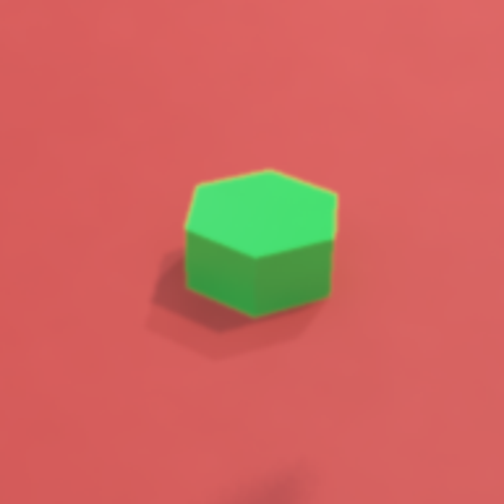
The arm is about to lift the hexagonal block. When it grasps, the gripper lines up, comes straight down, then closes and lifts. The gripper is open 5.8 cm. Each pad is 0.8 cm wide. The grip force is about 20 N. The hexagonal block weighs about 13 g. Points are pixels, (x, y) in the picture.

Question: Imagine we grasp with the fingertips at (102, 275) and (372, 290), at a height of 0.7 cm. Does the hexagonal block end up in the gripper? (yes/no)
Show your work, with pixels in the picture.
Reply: Way in: clear.
The fingers overlap it by 0.8 cm from their tips.
They only catch its edge, so the first finger pushes it aside.
Answer: no
